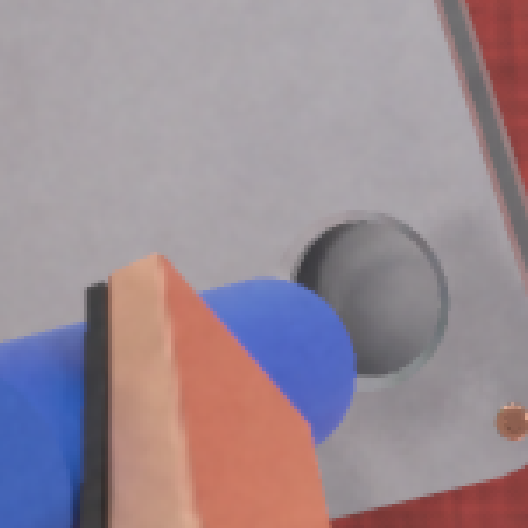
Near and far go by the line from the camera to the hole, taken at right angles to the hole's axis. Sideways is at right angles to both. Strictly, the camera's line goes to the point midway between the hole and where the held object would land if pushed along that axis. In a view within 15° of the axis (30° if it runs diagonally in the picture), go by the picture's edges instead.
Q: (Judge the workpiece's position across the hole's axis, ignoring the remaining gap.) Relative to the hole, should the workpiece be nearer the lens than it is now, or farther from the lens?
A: Farther
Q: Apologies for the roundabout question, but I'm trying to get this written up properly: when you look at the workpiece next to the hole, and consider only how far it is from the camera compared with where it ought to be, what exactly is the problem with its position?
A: It's too close to the camera
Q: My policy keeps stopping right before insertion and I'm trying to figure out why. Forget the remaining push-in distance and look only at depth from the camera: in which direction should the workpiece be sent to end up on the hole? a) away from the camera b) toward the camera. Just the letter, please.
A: a
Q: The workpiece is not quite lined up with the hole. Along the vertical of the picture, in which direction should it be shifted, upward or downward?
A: Upward
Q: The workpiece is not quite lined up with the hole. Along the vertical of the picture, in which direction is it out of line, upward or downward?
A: Downward
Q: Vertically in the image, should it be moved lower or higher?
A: Higher
